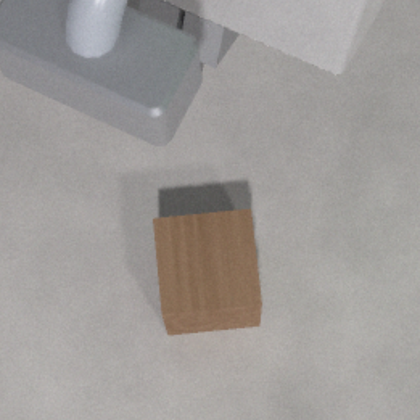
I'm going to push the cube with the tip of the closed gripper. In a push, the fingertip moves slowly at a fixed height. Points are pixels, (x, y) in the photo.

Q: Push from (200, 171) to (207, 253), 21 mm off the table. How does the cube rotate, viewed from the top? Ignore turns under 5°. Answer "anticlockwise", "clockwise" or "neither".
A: neither
